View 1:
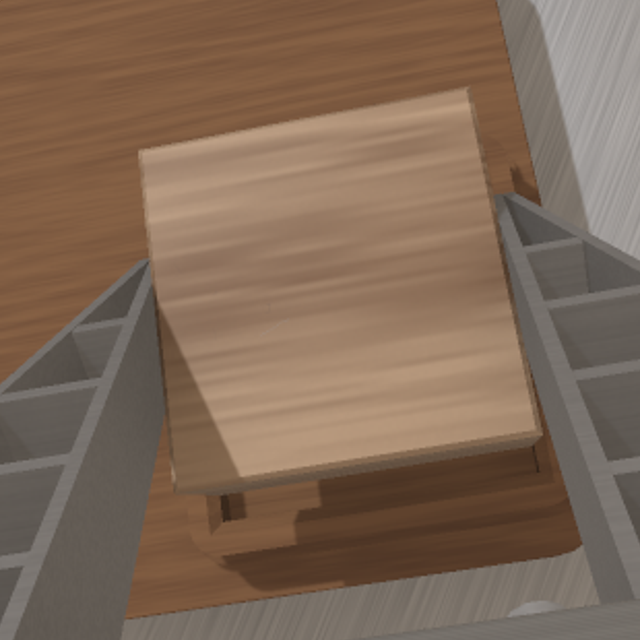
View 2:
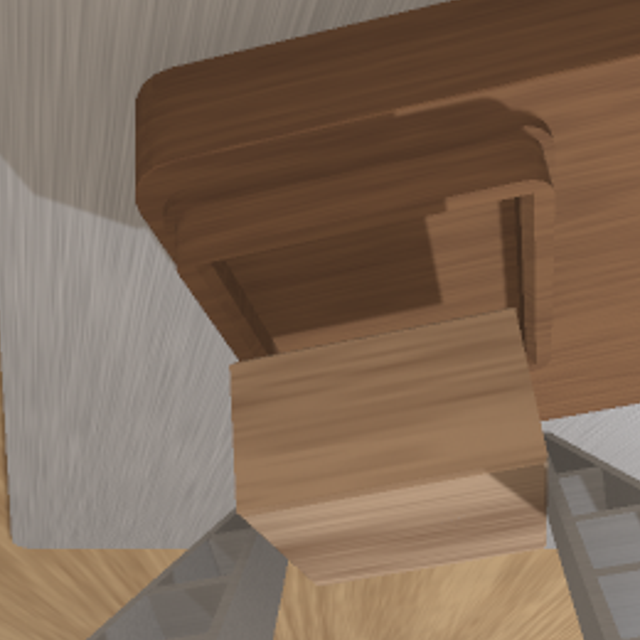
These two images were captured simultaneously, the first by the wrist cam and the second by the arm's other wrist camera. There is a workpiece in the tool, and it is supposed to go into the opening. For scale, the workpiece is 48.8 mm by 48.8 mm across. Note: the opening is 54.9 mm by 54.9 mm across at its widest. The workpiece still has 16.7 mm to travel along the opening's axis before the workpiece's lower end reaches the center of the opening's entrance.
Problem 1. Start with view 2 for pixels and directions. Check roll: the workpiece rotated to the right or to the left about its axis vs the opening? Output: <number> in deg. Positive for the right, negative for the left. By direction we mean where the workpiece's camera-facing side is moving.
0

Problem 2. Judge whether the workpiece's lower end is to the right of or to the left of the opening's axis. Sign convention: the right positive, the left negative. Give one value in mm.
-1.5

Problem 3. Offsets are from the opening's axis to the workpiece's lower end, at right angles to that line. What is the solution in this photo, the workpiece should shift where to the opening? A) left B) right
B

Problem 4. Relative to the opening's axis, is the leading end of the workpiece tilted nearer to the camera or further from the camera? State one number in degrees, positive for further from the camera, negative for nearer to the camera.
0

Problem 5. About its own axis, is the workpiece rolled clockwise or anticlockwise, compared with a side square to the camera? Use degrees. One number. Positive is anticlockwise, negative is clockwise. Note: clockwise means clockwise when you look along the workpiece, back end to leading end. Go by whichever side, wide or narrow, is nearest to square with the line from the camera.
6

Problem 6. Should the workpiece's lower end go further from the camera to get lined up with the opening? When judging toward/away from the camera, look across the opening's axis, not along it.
No

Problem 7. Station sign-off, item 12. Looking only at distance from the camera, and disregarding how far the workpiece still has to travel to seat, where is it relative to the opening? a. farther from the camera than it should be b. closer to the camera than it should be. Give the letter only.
a
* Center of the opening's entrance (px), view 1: [352, 338]
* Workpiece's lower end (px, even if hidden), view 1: [349, 317]
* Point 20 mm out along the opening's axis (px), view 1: [338, 319]
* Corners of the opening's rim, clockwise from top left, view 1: [184, 218], [477, 163], [540, 472], [220, 522]
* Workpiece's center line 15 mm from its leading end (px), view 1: [338, 300]
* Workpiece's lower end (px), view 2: [393, 397]
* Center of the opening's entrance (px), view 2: [389, 321]
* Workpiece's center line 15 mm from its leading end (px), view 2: [403, 468]
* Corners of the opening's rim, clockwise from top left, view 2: [209, 270], [522, 203], [527, 361], [295, 405]
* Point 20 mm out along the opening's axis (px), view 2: [402, 409]
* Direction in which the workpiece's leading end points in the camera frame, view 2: [-0.12, -0.90, 0.41]
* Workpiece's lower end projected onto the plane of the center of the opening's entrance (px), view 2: [383, 325]
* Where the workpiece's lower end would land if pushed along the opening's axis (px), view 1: [360, 333]
